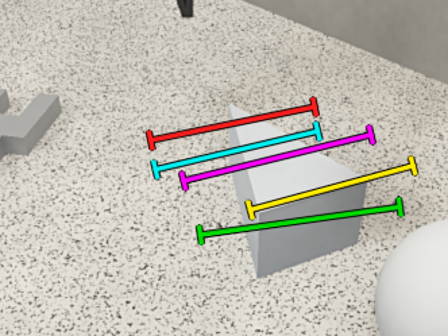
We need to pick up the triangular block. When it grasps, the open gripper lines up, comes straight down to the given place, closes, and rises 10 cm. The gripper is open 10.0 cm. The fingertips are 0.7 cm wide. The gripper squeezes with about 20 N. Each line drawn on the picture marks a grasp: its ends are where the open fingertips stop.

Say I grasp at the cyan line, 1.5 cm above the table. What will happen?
It's held firmly, and lifts cleanly.
